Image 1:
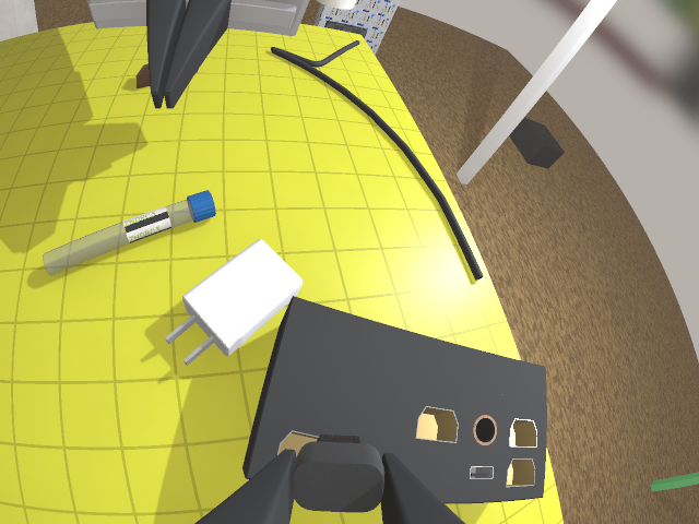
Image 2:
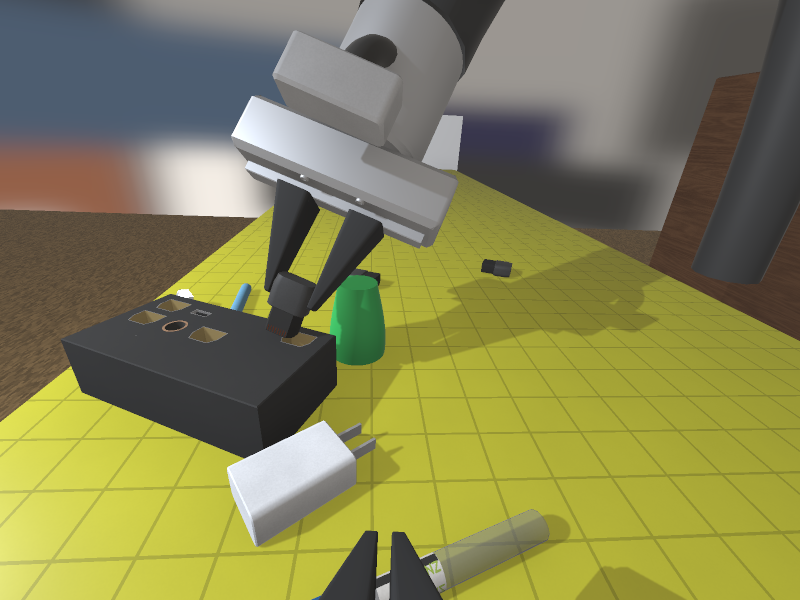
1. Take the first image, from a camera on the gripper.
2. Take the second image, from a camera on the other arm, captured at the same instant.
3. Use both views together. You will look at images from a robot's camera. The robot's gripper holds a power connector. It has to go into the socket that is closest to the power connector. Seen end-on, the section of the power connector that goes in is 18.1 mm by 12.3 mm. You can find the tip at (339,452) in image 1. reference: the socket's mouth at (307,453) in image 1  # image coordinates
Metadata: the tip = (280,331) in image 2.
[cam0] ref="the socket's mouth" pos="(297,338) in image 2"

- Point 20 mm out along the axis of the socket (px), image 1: (321,456)
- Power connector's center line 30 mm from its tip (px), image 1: (338,482)
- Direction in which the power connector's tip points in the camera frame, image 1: [-0.02, 0.28, 0.96]
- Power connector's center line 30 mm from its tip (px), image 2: (296,285)
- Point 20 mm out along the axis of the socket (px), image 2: (294,308)
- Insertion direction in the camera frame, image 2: [-0.05, 0.90, 0.43]
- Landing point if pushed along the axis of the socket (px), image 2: (280,337)
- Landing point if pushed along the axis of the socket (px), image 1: (335,451)
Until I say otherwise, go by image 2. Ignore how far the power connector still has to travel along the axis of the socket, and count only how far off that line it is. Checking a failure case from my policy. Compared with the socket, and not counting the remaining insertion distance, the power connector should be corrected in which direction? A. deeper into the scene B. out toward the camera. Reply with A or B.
B
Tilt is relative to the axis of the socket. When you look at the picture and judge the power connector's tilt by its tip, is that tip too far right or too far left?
The tip is too far left.
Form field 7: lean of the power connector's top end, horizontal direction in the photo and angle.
Right, 22°
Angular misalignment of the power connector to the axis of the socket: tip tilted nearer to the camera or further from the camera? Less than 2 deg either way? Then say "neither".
Nearer
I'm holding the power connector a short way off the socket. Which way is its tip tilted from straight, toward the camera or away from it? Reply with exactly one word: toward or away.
toward
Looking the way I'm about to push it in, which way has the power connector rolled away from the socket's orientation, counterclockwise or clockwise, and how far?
Counterclockwise, 11°.
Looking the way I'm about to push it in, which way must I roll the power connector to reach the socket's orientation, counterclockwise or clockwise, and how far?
Clockwise, 11°.
